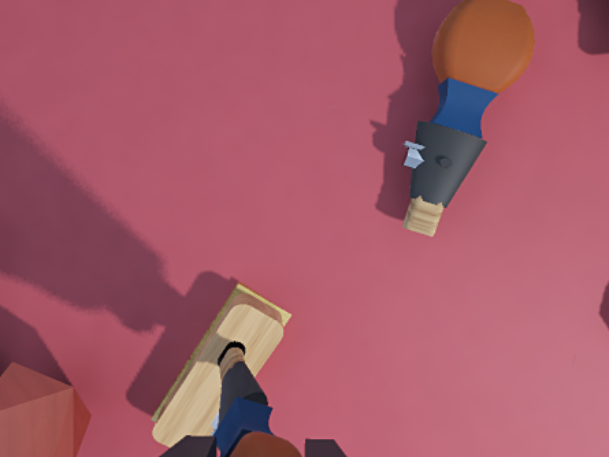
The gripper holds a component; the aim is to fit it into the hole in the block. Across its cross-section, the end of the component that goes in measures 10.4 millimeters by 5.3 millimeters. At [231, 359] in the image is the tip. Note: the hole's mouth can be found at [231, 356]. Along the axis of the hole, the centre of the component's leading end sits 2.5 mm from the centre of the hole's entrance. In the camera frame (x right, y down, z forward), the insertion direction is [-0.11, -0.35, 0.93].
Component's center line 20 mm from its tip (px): [237, 398]
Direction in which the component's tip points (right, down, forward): [-0.26, -0.46, 0.85]
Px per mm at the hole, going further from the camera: 2.7
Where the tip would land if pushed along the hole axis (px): [231, 356]
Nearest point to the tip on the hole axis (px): [230, 359]
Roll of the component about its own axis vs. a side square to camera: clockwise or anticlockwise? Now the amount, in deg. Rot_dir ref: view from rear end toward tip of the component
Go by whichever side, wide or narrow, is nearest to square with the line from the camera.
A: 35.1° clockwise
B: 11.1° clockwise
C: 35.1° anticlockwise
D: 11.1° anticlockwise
A
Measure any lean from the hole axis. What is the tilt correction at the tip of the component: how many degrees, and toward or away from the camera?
5.1° away from the camera
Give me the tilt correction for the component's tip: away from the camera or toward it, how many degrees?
Away from the camera, 5.1°
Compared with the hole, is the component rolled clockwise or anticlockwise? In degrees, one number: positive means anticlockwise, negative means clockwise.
+3.5
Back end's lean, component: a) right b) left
a
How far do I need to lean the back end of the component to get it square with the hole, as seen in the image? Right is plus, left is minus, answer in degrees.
-10.4°
